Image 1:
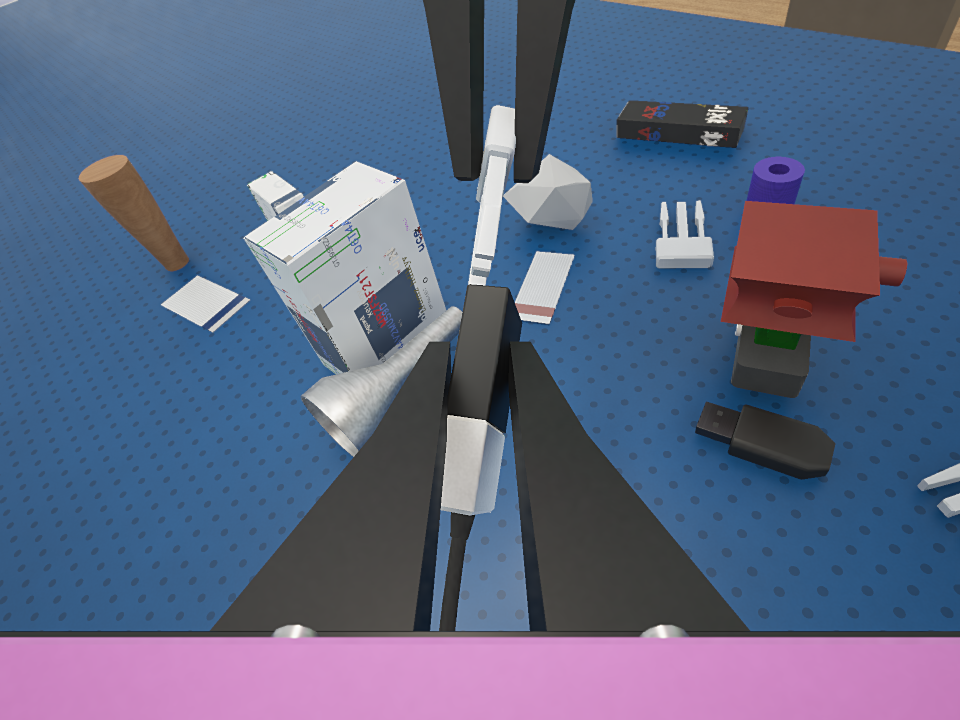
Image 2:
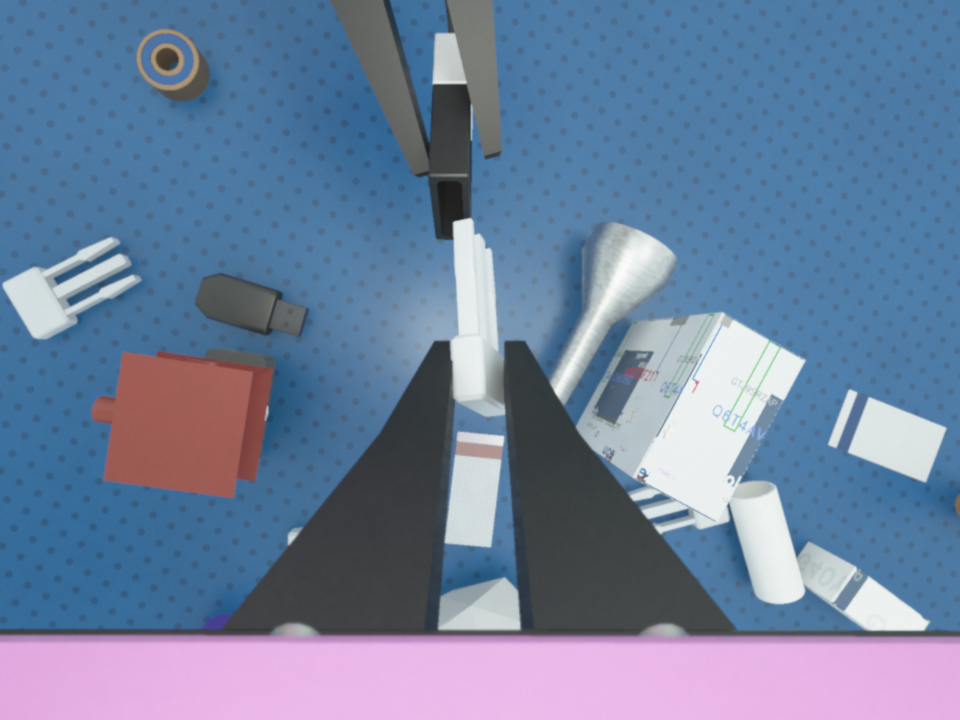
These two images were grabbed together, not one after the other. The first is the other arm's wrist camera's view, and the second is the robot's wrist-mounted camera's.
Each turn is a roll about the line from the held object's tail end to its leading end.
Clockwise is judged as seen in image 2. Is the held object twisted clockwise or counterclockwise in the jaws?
Counterclockwise
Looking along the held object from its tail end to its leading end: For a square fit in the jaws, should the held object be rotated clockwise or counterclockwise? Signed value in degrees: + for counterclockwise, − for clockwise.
-17
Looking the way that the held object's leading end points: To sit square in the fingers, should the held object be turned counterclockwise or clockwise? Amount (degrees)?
Clockwise, 17°
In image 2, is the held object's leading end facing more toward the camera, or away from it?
Away
